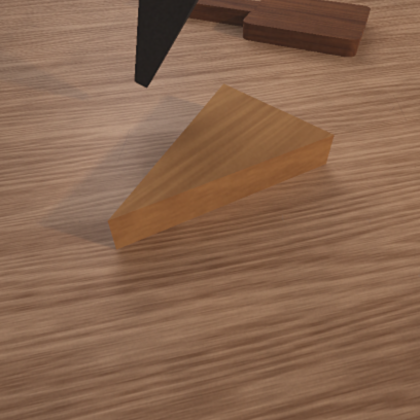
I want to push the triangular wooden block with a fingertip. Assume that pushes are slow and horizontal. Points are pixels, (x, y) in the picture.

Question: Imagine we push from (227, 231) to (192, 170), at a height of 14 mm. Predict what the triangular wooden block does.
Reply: It slides, and turns clockwise by about 20° (seen from above).
